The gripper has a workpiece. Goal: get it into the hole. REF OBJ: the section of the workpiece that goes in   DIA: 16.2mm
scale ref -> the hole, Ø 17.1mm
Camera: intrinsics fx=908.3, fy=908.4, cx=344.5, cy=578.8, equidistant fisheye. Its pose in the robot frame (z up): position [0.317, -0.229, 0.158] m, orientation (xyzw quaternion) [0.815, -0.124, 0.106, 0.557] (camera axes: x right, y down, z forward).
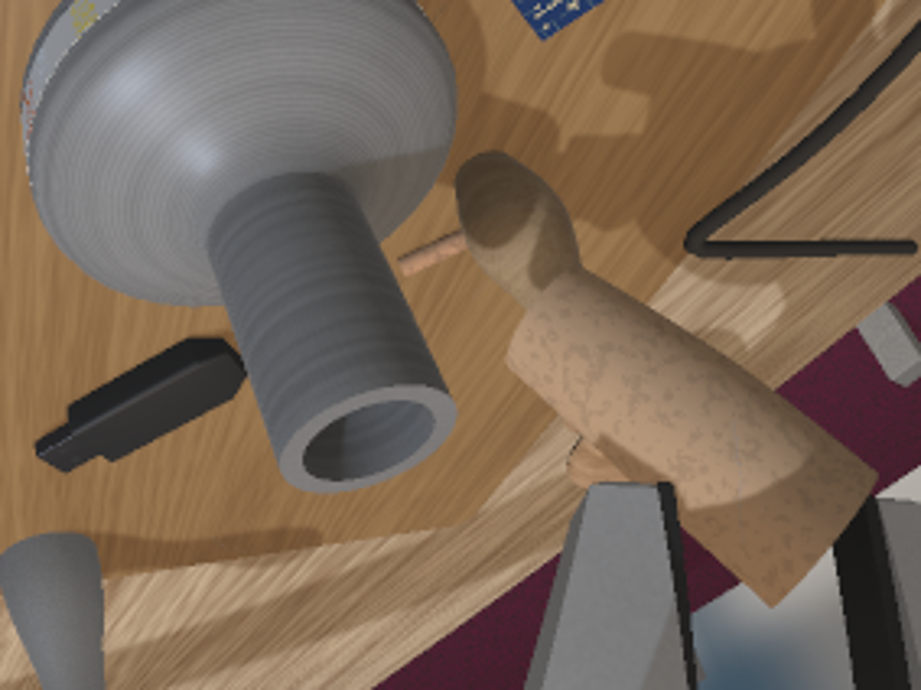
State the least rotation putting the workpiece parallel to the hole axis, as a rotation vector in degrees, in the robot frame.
[-1, -27, 0]
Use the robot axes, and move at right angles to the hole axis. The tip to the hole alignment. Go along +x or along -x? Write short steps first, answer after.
Move right ≈ -24.1 mm, along [0.97, 0.24, 0.00]
Move farther from the camera ≈ 14.7 mm, along [0.24, -0.97, 0.00]
x: -24.1 × 0.97 + 14.7 × 0.24 = -19.8 mm
Final answer: -x
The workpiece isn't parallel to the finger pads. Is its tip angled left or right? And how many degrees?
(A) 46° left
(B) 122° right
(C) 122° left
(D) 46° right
A
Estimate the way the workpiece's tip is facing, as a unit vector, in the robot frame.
[-0.45, 0.02, -0.89]
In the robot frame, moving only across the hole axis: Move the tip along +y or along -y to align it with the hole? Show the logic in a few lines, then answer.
Move right ≈ -24.1 mm, along [0.97, 0.24, 0.00]
Move farther from the camera ≈ 14.7 mm, along [0.24, -0.97, 0.00]
y: -24.1 × 0.24 + 14.7 × -0.97 = -20.0 mm
Final answer: -y
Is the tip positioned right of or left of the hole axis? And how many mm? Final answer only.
24.1 mm right
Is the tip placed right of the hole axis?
Yes
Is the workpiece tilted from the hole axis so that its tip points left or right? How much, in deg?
26° left
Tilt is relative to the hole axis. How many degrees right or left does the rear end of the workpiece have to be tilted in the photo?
26° left.
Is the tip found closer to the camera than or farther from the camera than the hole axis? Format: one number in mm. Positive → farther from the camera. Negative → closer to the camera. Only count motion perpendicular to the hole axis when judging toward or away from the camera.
-14.7
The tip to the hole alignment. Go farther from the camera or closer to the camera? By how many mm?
14.7 mm farther
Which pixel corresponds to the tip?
(547,318)
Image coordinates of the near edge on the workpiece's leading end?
(545,288)
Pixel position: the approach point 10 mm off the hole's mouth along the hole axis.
(397,512)
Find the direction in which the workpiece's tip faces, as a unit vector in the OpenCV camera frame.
[-0.71, -0.65, 0.28]
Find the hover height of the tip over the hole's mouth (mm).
3.2
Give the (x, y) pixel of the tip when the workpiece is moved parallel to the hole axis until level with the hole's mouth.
(534,296)
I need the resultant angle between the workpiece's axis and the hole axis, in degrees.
27
